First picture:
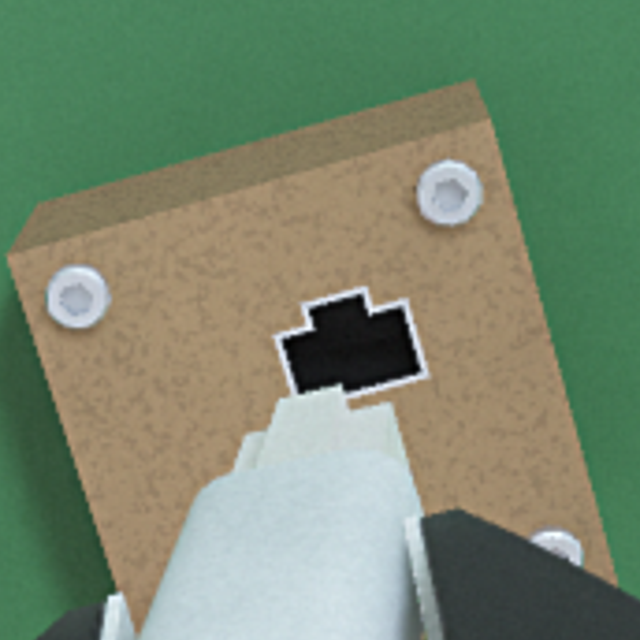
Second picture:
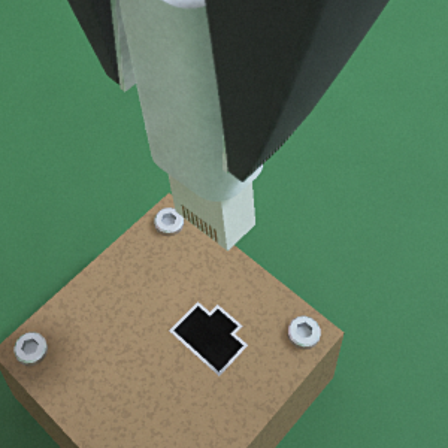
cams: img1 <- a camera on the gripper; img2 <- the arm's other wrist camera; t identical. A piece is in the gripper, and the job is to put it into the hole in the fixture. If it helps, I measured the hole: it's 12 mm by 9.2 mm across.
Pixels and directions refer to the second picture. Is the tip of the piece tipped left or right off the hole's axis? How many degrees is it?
4.0° right
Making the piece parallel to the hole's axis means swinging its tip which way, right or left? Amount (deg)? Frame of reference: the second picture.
4.0° left
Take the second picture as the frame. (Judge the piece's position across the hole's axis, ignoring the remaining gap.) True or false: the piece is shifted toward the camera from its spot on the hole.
False
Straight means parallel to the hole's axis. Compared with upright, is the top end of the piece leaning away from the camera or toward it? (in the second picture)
away
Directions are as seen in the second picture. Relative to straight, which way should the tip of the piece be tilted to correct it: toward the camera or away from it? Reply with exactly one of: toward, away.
away
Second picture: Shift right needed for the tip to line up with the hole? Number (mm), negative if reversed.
-1.9
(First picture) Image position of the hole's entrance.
(351, 355)
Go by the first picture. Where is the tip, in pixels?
(329, 456)
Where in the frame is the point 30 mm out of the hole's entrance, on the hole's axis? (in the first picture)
(356, 466)
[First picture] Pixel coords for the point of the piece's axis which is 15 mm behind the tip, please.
(309, 534)
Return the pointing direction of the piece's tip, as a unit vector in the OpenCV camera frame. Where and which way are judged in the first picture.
[0.14, -0.27, 0.95]
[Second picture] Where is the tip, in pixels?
(215, 218)
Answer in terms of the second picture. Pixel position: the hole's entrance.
(208, 337)
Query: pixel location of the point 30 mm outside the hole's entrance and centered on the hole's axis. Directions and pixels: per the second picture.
(205, 260)
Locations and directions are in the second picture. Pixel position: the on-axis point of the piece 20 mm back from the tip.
(203, 137)
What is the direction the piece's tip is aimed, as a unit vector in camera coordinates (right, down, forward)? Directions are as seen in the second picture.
[0.10, 0.72, 0.69]
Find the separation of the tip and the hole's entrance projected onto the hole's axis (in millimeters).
37.1
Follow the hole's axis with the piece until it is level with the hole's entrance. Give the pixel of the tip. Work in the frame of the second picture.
(217, 319)
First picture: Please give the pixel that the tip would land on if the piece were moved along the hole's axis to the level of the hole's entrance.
(328, 321)
